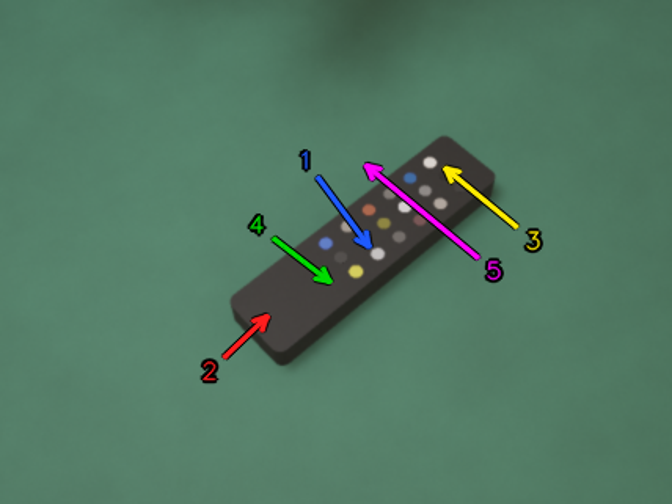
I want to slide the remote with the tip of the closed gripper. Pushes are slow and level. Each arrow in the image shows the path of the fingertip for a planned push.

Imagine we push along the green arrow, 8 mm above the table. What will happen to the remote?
It slides, and turns counterclockwise by about 20° (seen from above).
